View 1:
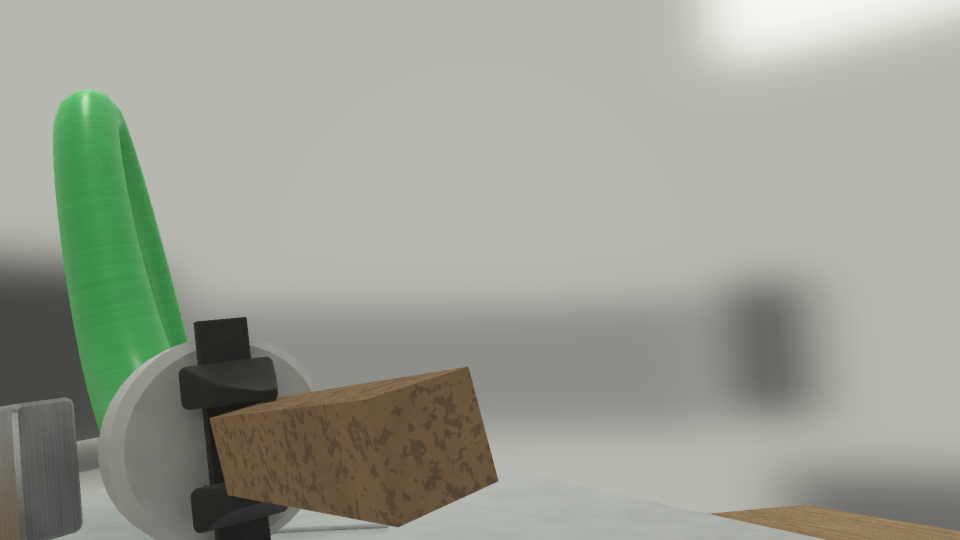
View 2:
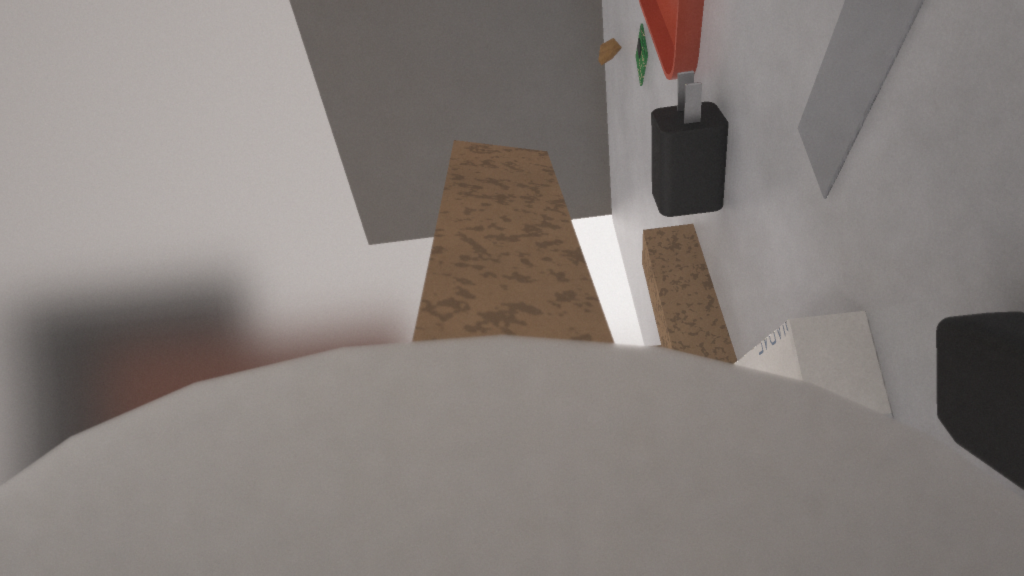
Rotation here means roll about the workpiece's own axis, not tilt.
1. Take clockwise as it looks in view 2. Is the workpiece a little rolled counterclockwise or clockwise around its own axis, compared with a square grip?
Clockwise
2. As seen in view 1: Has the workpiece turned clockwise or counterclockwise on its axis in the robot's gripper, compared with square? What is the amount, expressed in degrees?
Counterclockwise, 7 degrees
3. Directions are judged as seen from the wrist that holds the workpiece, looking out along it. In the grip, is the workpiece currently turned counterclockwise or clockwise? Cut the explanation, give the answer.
Clockwise
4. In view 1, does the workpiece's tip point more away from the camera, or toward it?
Toward
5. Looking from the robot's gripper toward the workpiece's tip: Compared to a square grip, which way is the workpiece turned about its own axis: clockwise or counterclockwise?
Clockwise
